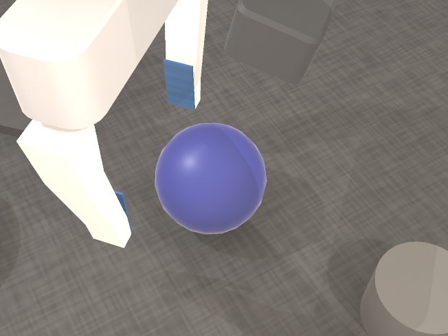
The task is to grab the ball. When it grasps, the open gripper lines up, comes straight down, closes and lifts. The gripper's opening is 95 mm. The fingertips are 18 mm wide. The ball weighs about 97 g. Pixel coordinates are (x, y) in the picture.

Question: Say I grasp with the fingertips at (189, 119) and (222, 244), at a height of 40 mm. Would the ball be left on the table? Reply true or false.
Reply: false
